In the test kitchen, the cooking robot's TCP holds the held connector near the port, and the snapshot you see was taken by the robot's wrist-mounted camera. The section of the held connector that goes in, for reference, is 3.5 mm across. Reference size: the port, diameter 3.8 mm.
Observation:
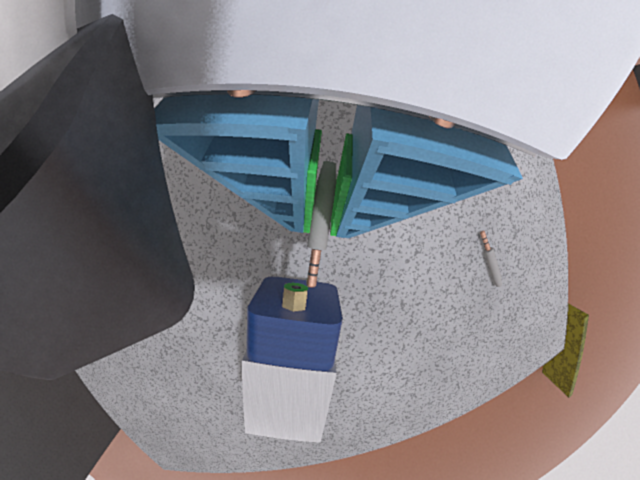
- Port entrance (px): (296, 287)
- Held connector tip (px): (310, 286)
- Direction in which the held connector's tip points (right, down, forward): [-0.15, 0.98, 0.13]
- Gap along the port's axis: 2.2 mm
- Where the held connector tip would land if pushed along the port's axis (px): (310, 291)
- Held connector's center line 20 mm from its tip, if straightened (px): (317, 230)

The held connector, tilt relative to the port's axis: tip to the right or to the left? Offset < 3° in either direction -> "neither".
neither

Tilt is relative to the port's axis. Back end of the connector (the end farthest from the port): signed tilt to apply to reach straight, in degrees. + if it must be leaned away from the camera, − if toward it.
-3.3°

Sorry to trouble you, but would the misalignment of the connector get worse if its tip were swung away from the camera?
No

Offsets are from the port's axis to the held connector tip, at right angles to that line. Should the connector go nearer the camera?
No

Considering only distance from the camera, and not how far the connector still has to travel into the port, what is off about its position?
It is too close to the camera
